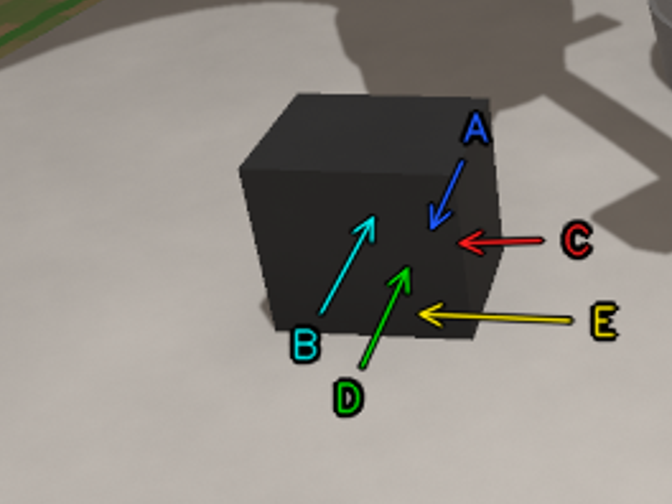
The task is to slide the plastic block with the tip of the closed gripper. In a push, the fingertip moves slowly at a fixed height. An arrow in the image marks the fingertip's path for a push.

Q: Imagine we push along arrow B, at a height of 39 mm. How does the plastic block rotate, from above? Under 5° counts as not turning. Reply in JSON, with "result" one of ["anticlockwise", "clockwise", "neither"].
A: {"result": "neither"}
